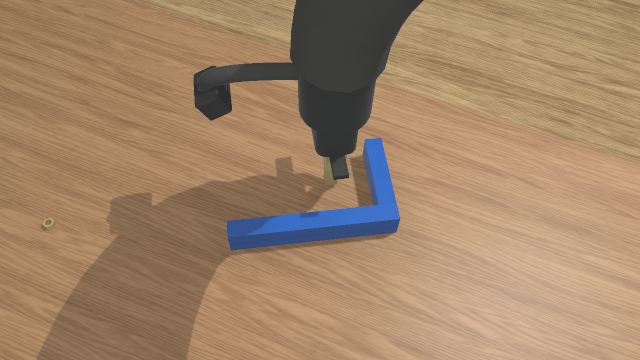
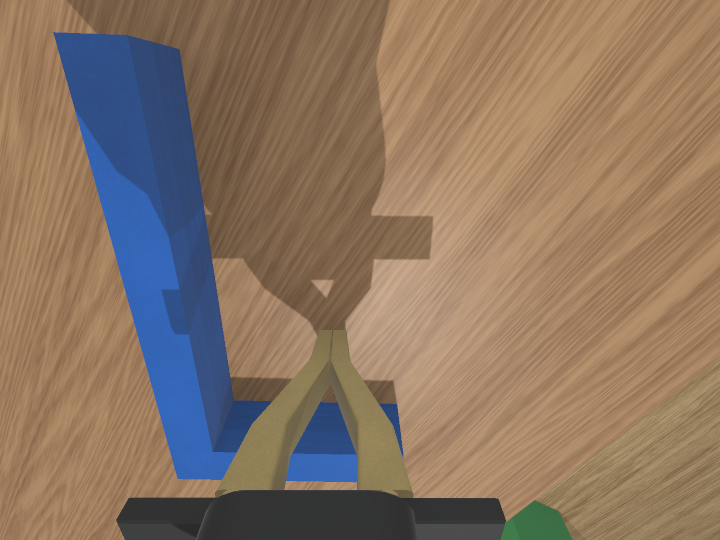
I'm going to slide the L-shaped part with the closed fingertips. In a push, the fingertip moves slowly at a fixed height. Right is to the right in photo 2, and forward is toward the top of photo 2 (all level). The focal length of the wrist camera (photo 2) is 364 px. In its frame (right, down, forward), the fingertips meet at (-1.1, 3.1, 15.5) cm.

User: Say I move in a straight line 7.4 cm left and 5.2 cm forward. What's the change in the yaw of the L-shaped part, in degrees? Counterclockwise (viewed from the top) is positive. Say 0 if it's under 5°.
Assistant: 17

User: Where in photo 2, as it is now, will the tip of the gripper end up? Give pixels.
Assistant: (123, 225)

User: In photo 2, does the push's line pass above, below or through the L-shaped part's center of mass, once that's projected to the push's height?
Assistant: Above it

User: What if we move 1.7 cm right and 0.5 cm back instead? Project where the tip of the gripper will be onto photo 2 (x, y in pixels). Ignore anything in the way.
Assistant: (373, 351)

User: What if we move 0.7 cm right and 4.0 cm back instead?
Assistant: (351, 411)
